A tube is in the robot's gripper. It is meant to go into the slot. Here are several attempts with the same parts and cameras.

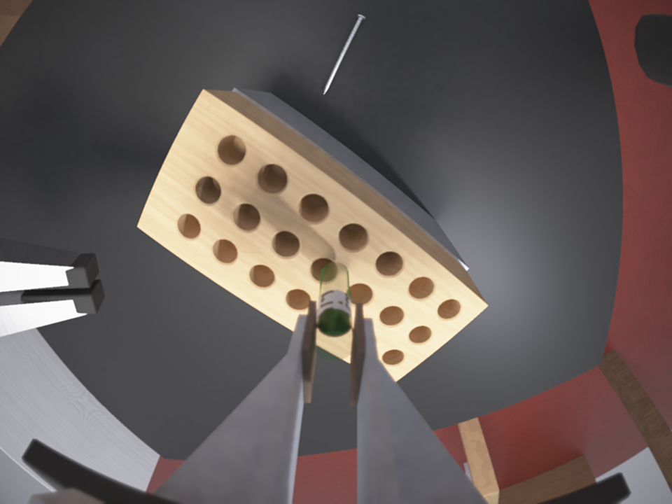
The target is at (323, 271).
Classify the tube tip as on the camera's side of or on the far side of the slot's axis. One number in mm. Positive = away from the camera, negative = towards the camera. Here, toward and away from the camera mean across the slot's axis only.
-3
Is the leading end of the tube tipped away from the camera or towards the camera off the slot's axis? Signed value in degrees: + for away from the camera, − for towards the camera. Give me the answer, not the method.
2
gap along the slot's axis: 5 mm

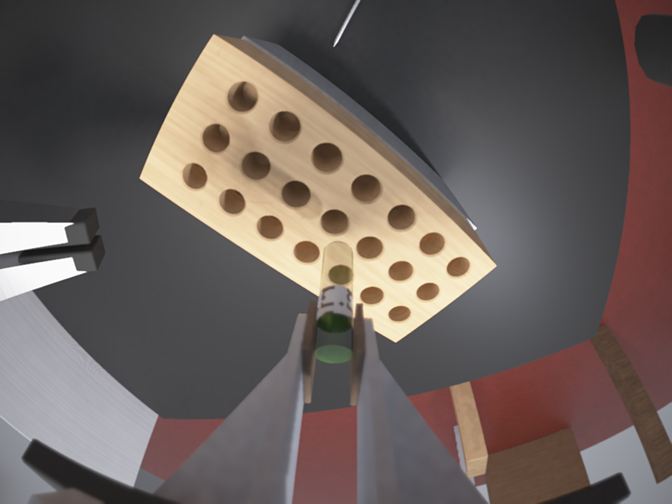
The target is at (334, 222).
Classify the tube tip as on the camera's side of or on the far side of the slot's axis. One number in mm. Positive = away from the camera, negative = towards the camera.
4
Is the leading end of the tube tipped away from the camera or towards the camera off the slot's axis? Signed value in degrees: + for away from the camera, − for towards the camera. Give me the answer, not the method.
-9
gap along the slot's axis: 13 mm

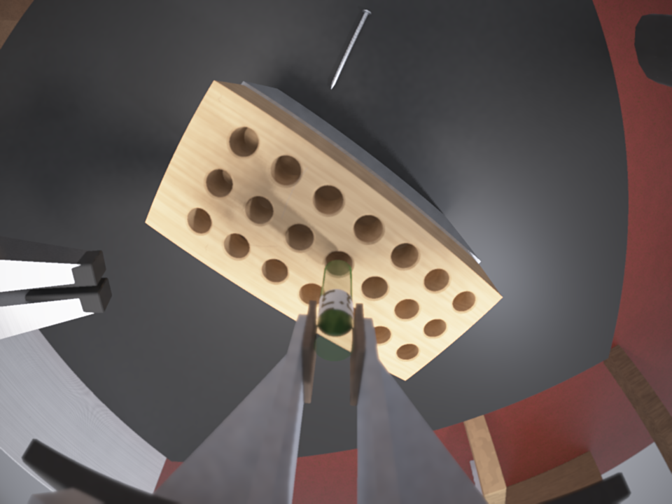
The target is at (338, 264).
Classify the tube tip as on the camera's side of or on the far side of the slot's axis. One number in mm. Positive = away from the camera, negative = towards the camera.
0
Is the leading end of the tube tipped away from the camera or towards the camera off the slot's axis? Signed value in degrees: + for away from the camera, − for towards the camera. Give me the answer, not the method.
0
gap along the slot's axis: 5 mm

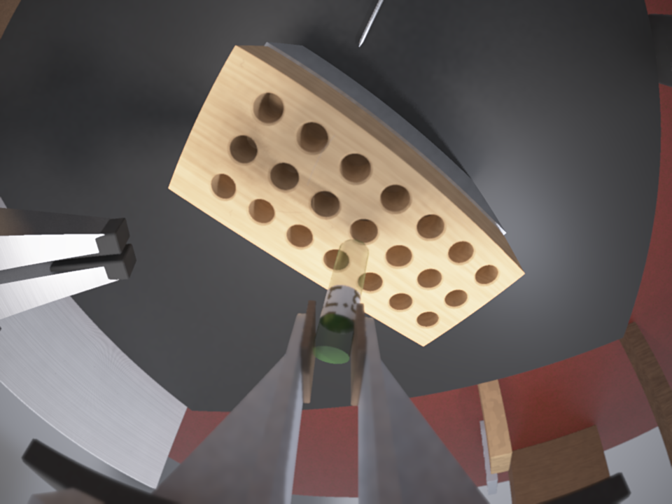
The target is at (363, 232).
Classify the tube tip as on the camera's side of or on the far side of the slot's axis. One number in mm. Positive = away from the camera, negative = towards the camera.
-1
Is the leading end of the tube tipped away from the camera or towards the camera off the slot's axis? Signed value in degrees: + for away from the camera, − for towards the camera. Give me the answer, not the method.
-10
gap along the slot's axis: 13 mm

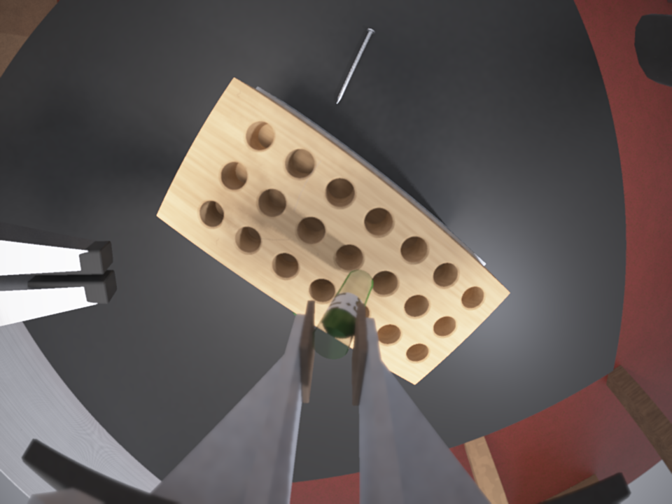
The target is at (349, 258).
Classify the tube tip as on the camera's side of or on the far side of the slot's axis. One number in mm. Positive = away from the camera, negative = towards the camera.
6
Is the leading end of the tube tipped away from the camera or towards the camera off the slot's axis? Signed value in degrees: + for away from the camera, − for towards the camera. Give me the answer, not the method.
2
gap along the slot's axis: 8 mm

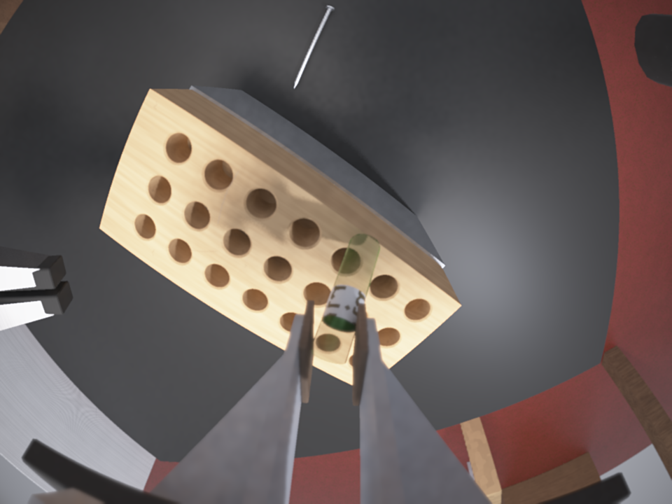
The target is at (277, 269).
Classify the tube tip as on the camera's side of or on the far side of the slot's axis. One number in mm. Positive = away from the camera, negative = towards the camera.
-19
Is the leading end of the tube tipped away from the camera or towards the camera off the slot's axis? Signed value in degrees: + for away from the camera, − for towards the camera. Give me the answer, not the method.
-30
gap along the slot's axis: 4 mm
